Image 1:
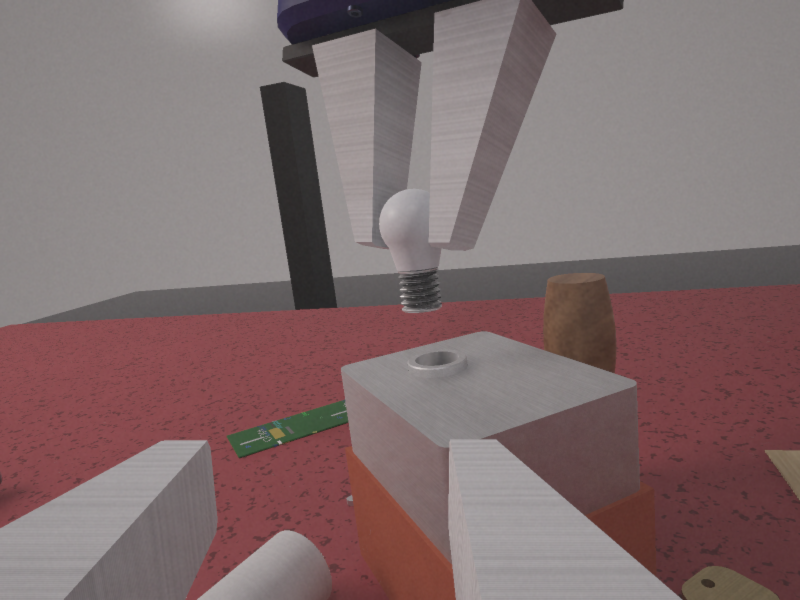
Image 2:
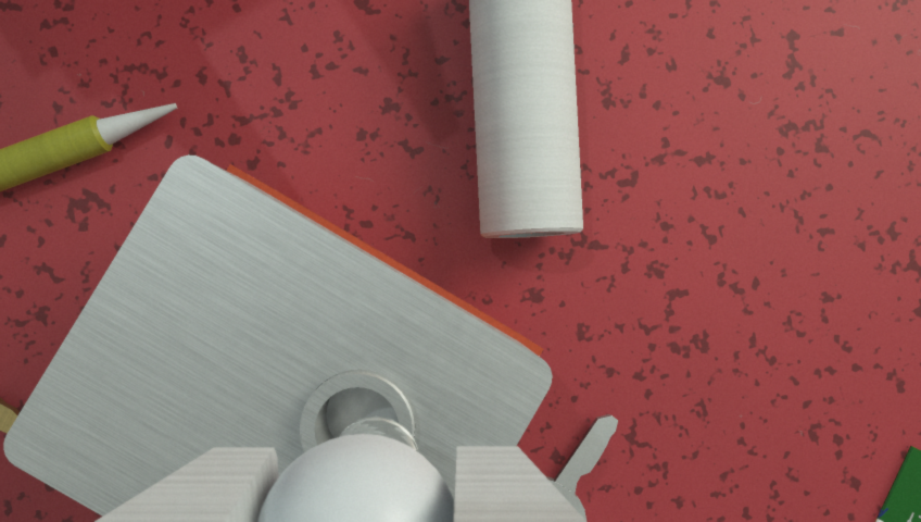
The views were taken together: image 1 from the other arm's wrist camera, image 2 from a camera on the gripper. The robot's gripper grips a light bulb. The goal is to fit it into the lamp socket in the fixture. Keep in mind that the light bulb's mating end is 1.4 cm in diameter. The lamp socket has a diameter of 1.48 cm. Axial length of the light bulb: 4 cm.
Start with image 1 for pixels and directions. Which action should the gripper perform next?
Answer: Tilt the light bulb's back end 3° towards the camera, pivoting on its leading end. Move the light bulb 3.1 mm right and 3.5 mm towards the camera. Then guide it straight in.

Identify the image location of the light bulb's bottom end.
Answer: (422, 309)

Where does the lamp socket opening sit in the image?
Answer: (436, 358)

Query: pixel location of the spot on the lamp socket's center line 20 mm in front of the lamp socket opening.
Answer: (430, 300)

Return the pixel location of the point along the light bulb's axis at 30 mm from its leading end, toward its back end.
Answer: (413, 219)

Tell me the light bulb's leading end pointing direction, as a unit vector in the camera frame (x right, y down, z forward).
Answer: [0.10, 0.98, 0.15]

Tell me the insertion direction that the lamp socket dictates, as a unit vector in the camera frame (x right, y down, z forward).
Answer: [0.12, 0.97, 0.20]

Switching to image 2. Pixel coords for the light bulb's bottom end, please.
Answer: (375, 460)

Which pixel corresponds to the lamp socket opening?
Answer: (357, 429)

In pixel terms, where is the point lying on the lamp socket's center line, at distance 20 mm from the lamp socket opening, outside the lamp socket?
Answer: (342, 458)

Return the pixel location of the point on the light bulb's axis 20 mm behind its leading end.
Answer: (365, 509)

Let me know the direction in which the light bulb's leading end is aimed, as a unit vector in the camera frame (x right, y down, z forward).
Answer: [-0.05, -0.02, 1.00]

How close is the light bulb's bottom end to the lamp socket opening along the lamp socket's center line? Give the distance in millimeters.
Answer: 16.7 mm

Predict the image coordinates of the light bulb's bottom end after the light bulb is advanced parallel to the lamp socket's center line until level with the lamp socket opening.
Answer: (383, 436)

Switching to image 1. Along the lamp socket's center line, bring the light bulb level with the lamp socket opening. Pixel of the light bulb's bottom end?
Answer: (427, 356)

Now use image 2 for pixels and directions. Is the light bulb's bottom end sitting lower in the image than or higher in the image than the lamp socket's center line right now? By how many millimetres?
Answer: Lower, 1.2 mm

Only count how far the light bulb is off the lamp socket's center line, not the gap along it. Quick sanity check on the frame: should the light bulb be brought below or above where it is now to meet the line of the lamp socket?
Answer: Above
